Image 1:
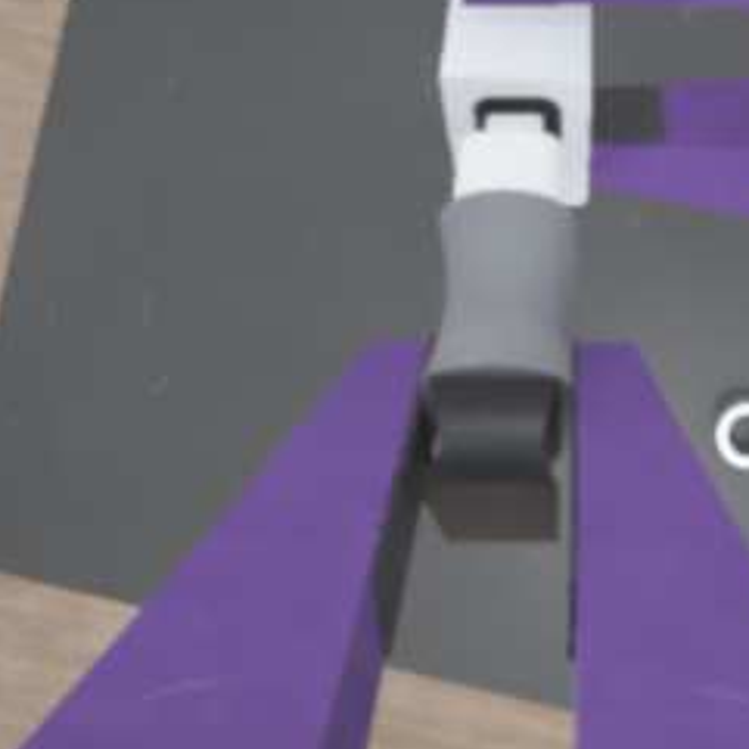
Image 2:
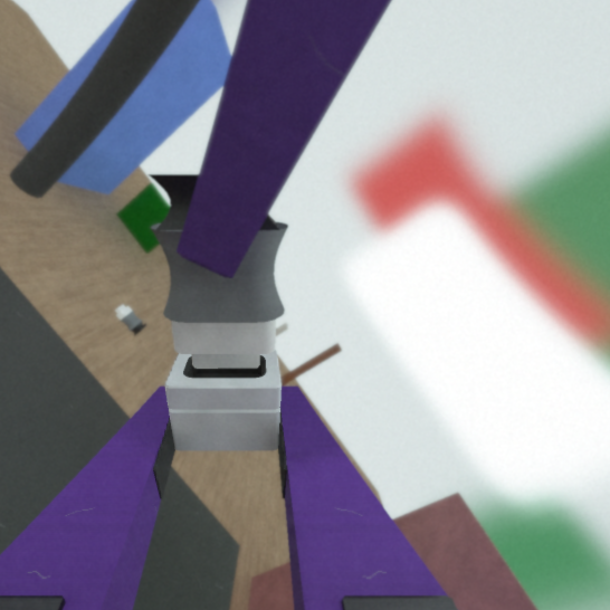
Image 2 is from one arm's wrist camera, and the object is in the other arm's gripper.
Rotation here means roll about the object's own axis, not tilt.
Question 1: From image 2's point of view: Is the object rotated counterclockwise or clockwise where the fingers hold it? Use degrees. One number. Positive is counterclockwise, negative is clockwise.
0
